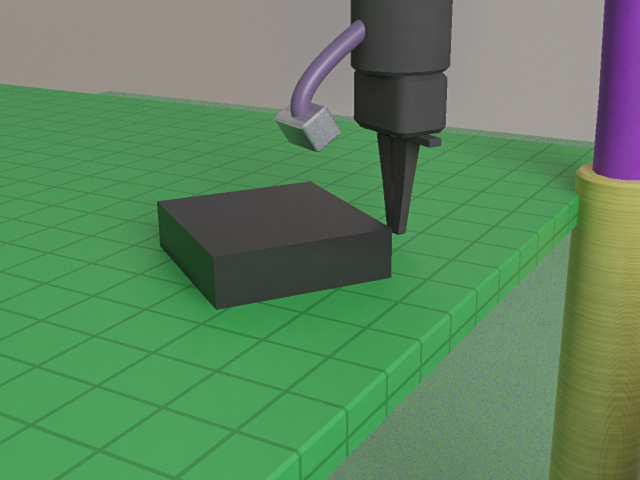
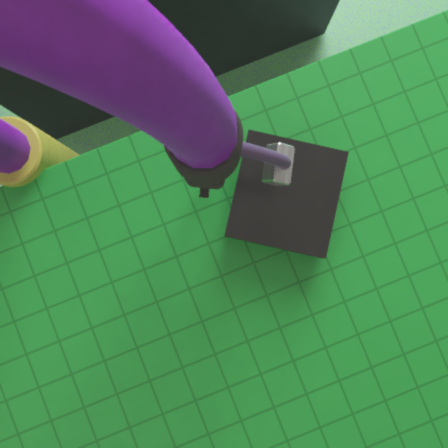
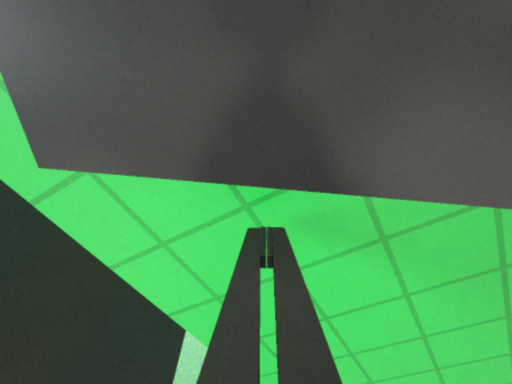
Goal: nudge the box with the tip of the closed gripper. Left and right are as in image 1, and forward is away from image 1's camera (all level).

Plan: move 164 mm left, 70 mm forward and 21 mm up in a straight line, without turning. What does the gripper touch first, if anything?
The box
